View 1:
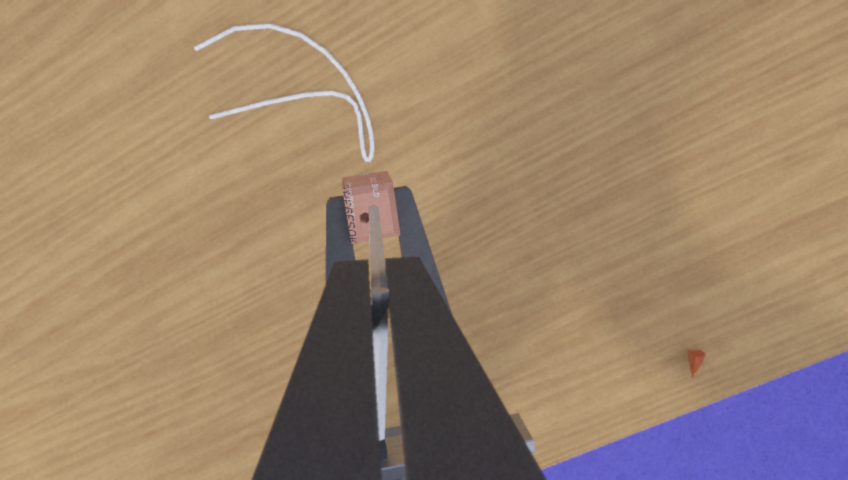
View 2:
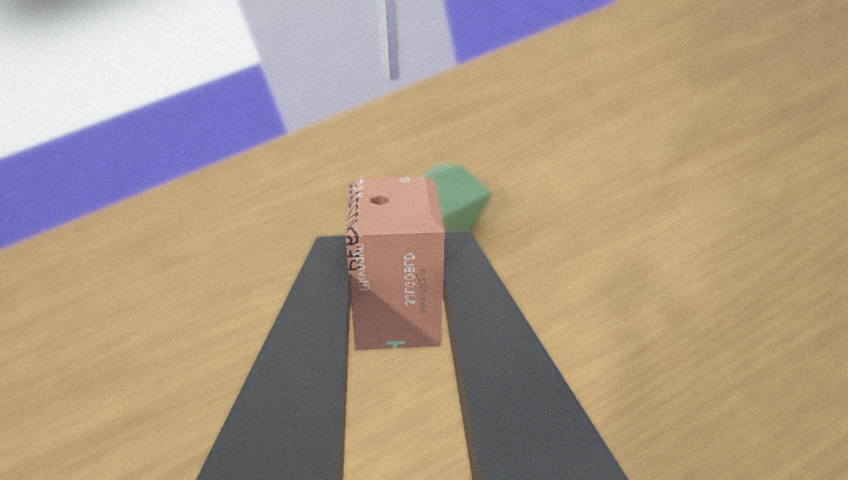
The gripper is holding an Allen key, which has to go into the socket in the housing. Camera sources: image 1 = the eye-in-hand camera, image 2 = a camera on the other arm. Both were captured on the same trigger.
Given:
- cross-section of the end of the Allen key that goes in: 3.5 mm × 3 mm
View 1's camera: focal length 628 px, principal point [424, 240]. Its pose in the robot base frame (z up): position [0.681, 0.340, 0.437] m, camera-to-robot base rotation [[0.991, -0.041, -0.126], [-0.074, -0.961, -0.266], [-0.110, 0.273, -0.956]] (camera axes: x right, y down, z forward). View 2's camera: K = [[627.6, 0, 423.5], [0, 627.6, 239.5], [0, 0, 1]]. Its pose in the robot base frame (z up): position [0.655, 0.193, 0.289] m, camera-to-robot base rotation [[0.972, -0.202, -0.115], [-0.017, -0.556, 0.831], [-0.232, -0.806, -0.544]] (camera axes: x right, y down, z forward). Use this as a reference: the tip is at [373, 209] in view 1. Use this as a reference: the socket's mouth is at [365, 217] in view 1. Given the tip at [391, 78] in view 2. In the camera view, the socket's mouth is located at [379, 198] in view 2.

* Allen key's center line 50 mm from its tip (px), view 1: [376, 254]
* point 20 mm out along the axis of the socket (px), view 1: [367, 231]
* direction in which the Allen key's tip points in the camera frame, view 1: [-0.09, -0.25, 0.96]
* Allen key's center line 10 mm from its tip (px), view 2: [387, 18]
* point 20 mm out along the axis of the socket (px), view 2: [375, 93]
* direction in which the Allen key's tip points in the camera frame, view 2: [0.03, 0.84, 0.55]
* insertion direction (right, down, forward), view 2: [0.00, 0.84, 0.55]
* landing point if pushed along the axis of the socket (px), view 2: [394, 181]
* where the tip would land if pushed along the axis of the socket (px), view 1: [370, 197]
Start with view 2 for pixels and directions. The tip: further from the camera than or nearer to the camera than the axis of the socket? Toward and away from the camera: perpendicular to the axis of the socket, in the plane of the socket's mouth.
further
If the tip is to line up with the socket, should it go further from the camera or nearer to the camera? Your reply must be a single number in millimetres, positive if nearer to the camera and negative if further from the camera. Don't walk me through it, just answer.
6.6
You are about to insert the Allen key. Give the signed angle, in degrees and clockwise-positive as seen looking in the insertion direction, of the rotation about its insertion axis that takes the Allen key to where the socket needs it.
-10°
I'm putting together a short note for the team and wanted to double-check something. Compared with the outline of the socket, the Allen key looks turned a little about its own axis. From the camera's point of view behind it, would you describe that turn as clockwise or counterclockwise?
Clockwise
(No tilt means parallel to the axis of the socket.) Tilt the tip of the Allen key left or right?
Left
